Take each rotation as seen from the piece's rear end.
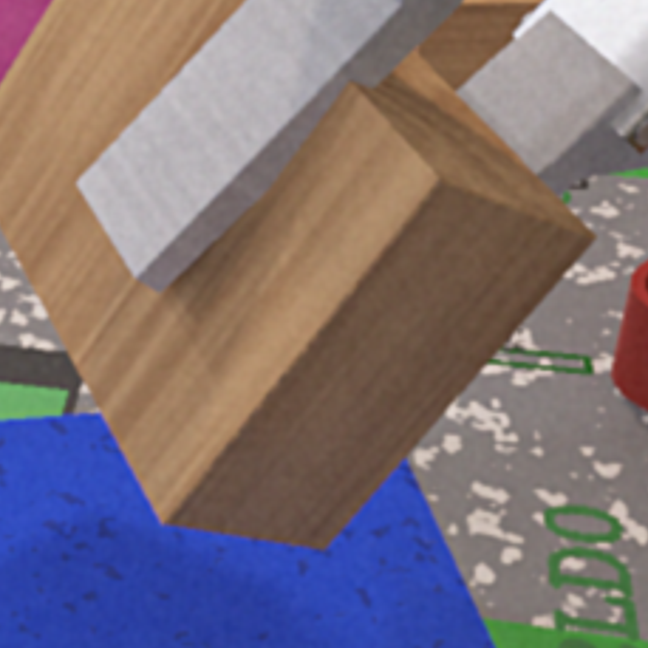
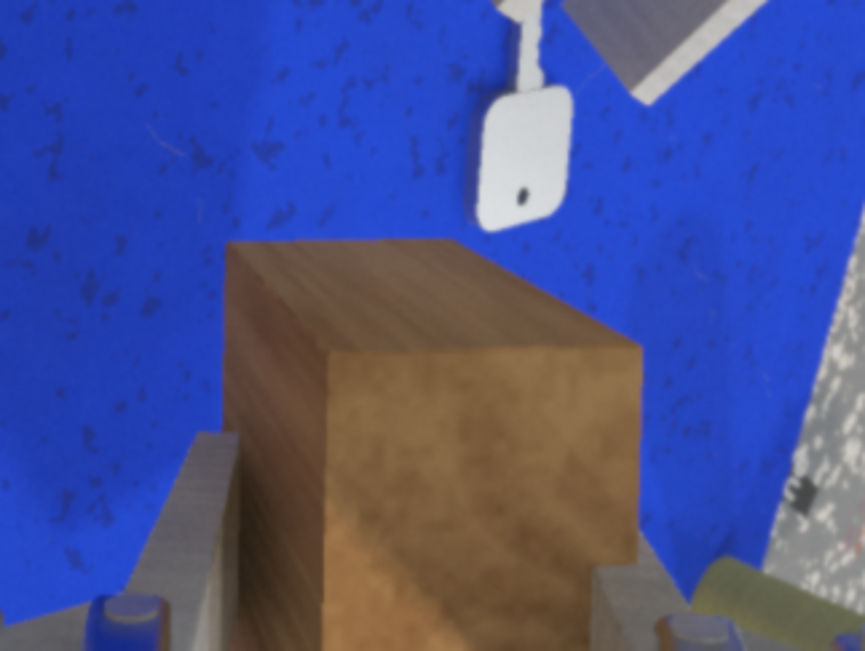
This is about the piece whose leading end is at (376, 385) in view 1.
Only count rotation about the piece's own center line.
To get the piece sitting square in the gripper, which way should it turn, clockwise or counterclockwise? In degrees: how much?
counterclockwise, 14°
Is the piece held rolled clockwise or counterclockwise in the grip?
clockwise
